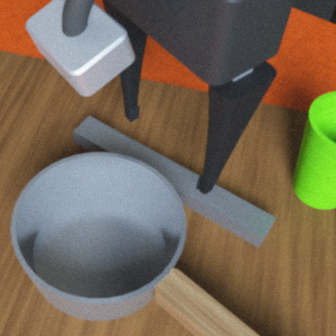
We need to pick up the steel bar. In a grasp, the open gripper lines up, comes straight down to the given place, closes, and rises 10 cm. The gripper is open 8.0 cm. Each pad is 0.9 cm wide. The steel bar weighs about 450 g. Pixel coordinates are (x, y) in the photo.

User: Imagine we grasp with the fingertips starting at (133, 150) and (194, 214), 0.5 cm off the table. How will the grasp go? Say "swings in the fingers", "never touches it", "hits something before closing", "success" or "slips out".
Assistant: hits something before closing
